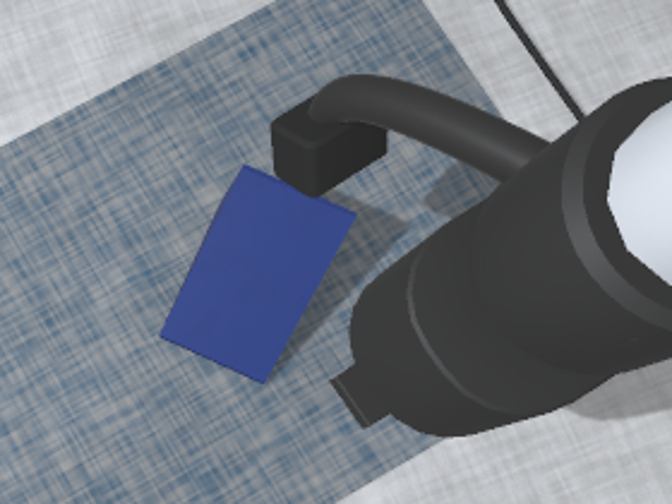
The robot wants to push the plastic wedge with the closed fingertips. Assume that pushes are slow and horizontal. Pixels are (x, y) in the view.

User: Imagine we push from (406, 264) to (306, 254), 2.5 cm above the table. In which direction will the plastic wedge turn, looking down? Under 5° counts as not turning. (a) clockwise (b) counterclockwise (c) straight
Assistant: c
